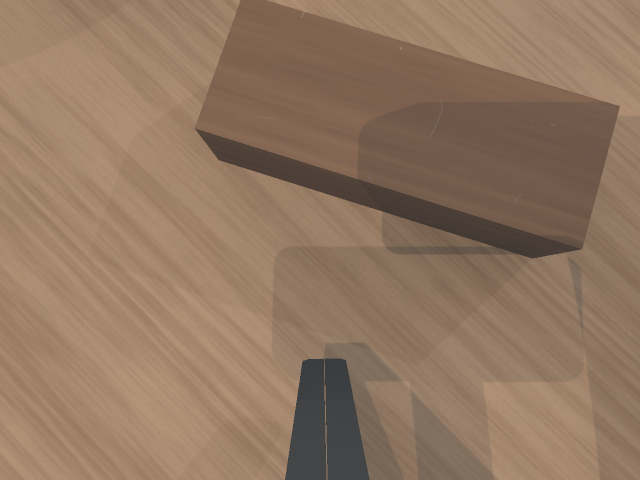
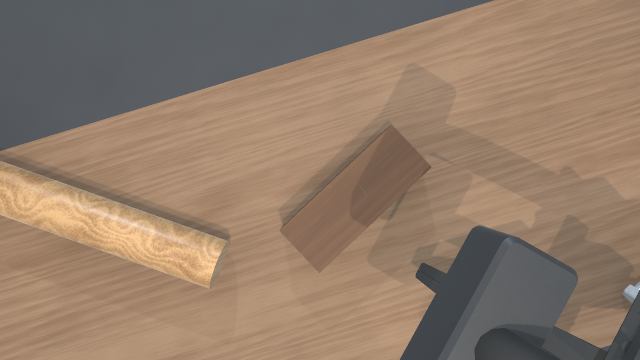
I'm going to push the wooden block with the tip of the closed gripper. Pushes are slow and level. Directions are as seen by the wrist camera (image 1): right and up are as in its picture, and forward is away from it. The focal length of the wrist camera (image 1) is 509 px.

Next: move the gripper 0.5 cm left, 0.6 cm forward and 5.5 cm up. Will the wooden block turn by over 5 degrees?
Yes.
